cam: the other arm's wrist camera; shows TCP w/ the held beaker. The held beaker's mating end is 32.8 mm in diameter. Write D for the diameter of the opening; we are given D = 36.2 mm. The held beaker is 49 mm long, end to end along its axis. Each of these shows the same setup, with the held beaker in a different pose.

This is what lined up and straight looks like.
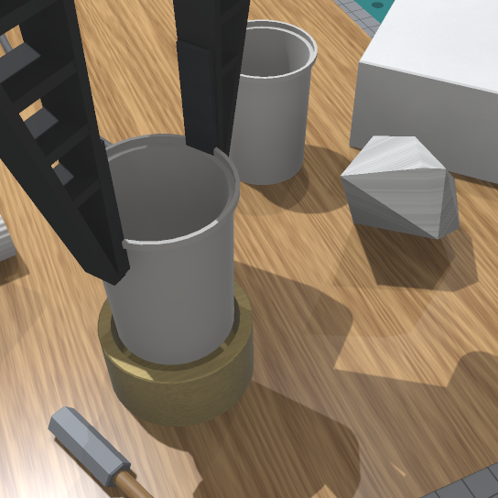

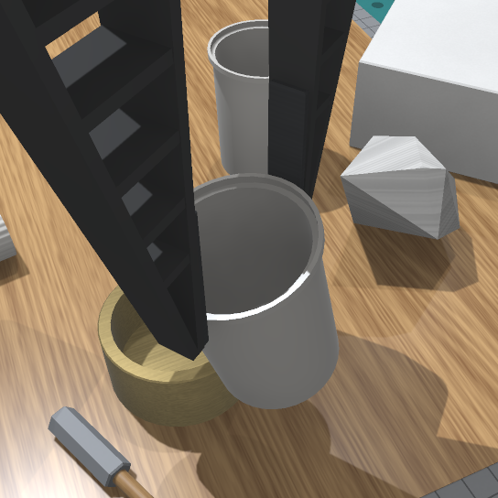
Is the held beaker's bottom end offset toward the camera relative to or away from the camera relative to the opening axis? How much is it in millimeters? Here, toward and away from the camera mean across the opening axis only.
Toward, 17.0 mm

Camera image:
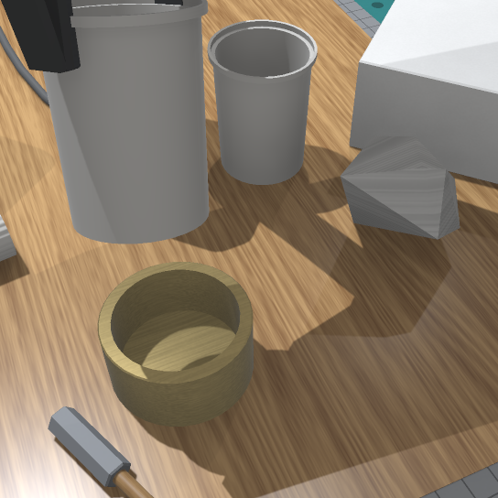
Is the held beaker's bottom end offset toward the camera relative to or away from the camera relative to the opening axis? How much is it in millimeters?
Away, 3.8 mm

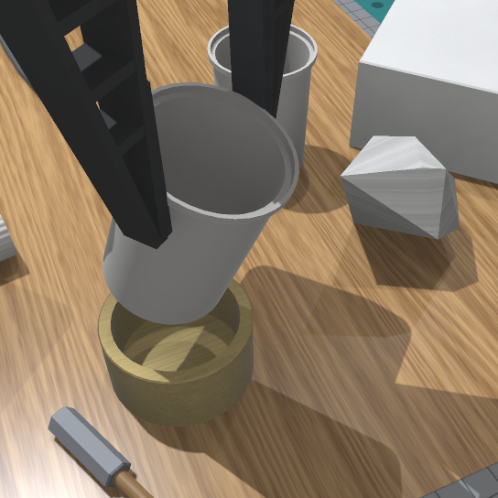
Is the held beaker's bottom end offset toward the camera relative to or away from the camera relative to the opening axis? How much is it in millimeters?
Away, 2.8 mm

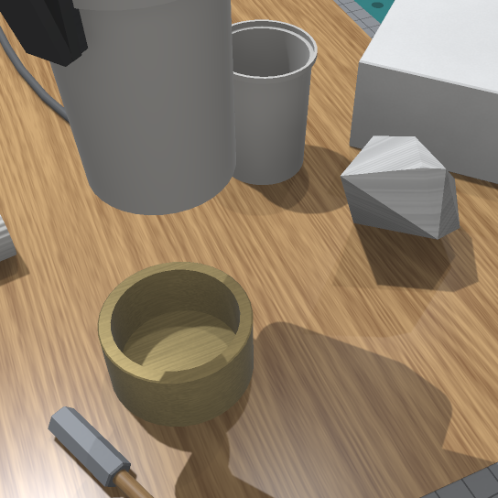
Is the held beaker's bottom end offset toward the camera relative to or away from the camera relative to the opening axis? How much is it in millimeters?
Toward, 1.4 mm

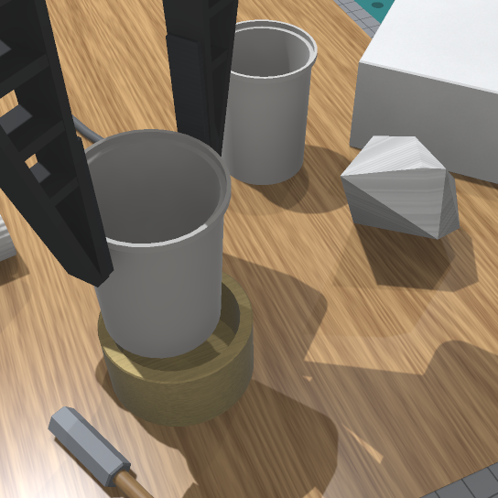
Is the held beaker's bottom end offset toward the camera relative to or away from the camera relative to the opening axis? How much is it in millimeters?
Away, 3.0 mm

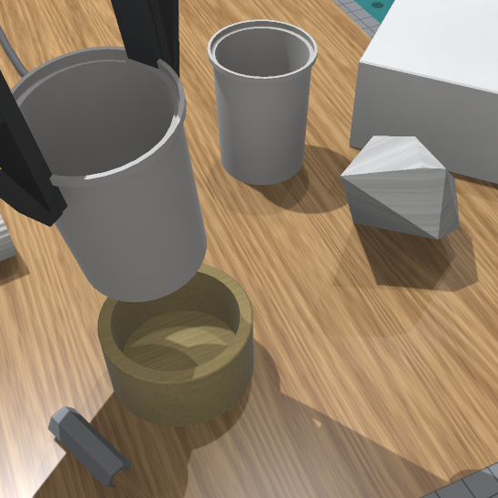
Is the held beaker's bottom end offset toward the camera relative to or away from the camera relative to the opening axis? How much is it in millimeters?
Away, 5.3 mm

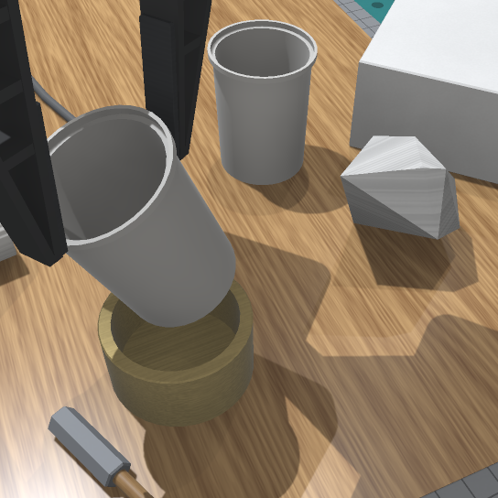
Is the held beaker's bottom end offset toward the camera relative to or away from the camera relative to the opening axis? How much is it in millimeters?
Away, 8.7 mm
